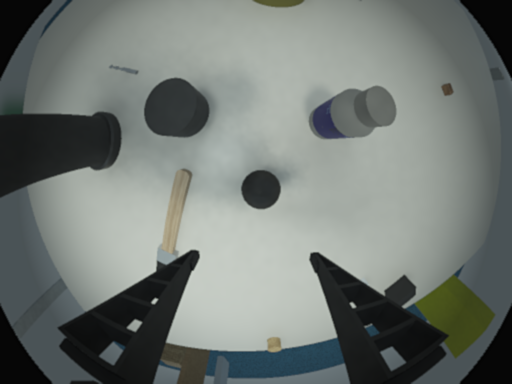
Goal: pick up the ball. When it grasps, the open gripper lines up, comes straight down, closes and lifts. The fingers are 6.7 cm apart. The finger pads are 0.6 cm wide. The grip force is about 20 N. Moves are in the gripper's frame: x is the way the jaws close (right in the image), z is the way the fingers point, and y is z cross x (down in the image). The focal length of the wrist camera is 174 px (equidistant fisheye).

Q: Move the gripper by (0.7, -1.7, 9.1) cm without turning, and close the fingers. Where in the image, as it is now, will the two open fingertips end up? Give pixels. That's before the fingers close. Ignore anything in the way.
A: (231, 190) and (294, 191)

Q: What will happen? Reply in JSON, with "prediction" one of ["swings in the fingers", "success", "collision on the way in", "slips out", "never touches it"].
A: {"prediction": "success"}
